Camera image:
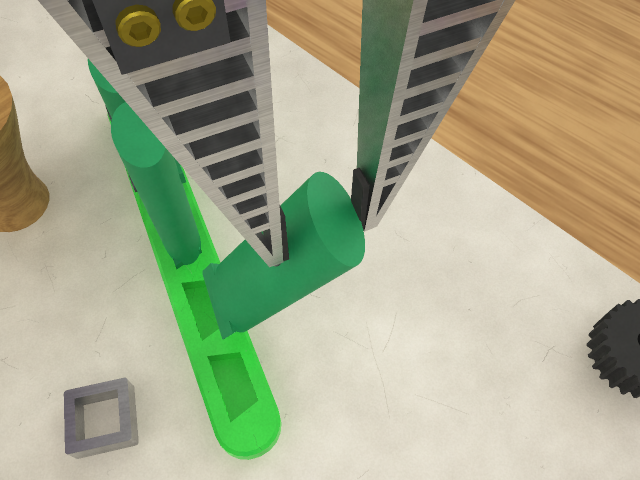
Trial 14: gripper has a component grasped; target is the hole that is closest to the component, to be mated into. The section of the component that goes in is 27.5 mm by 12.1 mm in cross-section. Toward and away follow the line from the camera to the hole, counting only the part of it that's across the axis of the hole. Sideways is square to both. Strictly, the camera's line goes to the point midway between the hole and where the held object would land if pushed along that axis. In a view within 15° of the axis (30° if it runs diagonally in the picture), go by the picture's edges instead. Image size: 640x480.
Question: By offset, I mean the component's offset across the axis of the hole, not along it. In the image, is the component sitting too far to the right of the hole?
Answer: Yes

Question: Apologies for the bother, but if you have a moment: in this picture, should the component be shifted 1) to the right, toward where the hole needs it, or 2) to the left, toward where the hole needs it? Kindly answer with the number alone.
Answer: 2

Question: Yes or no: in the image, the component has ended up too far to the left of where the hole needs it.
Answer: No

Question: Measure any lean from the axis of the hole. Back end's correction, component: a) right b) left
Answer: b

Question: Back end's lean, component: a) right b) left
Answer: a

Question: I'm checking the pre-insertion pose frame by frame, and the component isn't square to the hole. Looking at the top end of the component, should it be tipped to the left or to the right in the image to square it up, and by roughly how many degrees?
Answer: To the left, about 28.0°

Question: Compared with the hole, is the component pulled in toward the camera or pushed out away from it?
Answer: Pulled in

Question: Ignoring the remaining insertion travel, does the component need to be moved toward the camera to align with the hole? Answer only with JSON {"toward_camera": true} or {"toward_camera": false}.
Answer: {"toward_camera": false}

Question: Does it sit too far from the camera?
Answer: No.

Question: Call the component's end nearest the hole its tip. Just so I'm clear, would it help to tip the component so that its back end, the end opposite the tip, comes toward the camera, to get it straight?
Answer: No

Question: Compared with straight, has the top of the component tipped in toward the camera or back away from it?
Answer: It has tipped 15.6 degrees in toward the camera.

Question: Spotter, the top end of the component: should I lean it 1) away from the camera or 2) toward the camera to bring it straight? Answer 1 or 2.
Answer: 1
